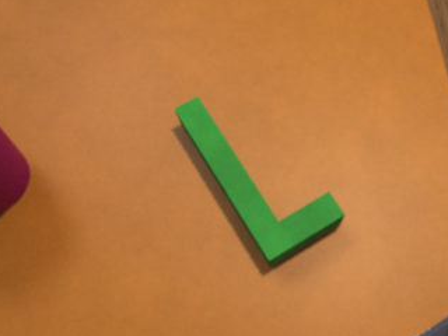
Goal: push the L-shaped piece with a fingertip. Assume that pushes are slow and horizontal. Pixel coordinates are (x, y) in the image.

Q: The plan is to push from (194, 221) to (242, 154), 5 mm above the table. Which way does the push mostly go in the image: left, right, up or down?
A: up

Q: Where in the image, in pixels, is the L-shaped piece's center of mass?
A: (251, 190)

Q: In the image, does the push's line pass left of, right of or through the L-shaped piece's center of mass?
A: Left of it

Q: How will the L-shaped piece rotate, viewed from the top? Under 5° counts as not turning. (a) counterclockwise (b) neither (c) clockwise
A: c
